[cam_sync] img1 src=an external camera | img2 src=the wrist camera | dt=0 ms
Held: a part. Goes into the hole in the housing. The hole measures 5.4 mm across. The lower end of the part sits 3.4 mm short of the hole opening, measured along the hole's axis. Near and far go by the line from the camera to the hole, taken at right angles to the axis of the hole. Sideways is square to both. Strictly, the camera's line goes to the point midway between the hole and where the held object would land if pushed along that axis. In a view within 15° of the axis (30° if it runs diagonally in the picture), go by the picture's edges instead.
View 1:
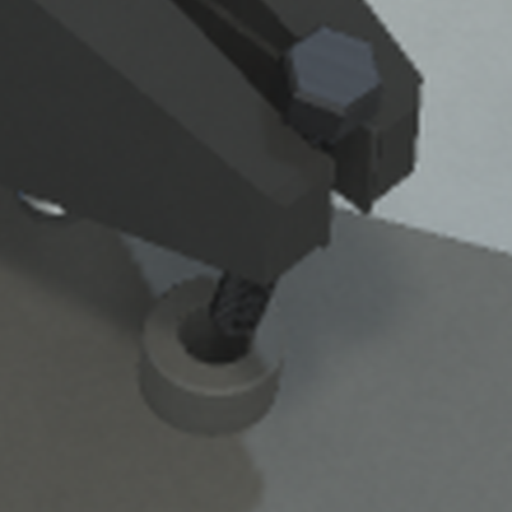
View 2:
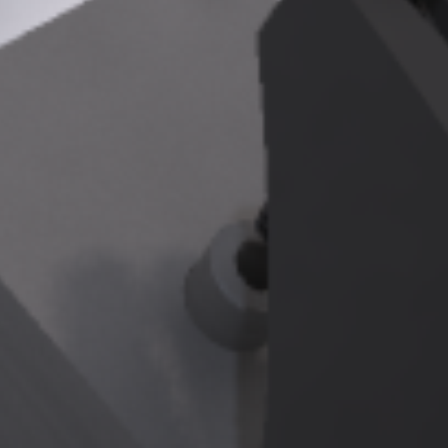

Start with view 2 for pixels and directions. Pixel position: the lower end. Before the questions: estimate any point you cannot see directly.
[272, 231]
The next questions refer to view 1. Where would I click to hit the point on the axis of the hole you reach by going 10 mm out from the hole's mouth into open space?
[228, 252]
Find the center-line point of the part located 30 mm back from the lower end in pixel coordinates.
[330, 78]
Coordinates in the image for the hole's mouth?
[215, 332]
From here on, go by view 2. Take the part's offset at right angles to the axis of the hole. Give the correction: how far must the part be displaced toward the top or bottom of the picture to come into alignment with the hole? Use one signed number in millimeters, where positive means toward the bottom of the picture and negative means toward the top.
+1.2 mm
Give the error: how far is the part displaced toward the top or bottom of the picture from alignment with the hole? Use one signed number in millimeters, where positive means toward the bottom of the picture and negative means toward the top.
-1.2 mm
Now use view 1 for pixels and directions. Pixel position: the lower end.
[235, 314]
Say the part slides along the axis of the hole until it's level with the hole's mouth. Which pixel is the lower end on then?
[230, 341]
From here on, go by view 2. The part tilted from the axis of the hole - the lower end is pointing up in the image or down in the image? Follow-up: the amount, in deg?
Hard to tell from this view: probably between 11.0° up and 21.0° down. A closer look or another angle would help.
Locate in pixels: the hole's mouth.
[262, 266]
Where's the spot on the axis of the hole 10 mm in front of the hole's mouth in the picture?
[316, 196]
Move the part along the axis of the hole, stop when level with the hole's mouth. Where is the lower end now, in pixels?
[255, 254]
